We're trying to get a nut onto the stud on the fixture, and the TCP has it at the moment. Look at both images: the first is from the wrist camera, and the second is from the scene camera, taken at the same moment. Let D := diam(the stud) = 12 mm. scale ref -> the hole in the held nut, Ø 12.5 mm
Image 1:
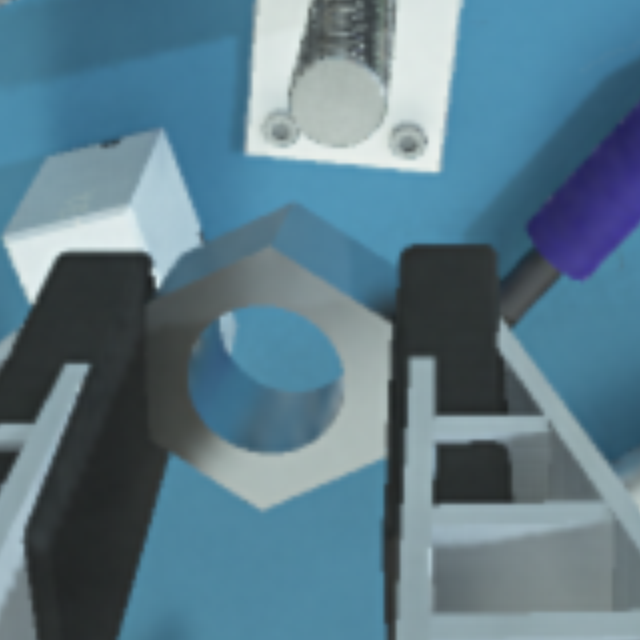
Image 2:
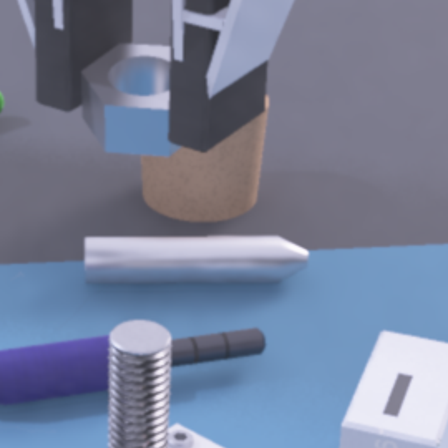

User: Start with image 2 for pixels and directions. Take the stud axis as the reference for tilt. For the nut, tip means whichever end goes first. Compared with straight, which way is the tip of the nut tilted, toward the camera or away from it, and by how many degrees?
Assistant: Away from the camera, 10°
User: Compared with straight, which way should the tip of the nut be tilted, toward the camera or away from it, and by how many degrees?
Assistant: Toward the camera, 10°
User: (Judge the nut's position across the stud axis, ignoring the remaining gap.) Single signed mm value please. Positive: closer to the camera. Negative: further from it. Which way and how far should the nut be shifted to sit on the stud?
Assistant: -1
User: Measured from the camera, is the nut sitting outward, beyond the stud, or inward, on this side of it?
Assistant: Inward
